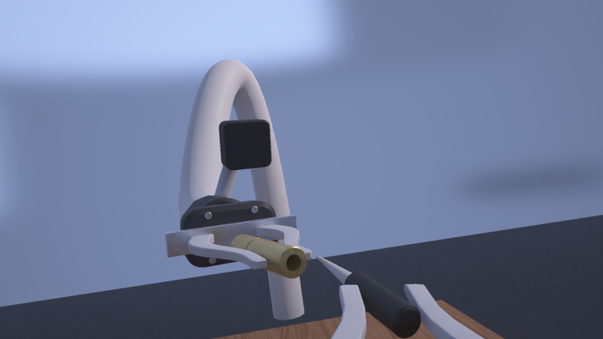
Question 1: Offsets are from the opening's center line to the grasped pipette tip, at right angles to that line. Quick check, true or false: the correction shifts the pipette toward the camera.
True

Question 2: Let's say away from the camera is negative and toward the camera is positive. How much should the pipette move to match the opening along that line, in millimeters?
+10.8 mm

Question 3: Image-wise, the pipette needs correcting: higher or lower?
Lower

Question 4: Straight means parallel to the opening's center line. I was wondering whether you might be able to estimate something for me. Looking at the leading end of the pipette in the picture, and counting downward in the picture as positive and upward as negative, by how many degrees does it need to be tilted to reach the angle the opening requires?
+10.1°

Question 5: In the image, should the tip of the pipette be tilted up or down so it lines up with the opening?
down

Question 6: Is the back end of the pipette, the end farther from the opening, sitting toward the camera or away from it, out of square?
Toward the camera
